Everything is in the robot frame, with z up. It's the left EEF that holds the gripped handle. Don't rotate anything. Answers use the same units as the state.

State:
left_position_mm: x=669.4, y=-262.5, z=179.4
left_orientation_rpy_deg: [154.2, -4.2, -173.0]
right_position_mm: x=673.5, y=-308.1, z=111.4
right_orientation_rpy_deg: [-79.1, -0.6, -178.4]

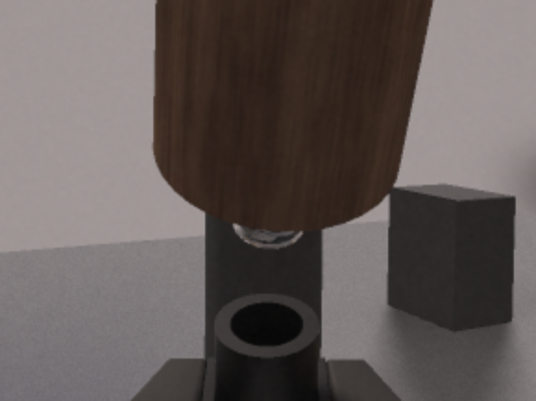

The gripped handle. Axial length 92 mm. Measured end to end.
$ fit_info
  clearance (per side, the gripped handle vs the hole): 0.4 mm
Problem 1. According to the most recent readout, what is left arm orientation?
[154.2, -4.2, -173.0]
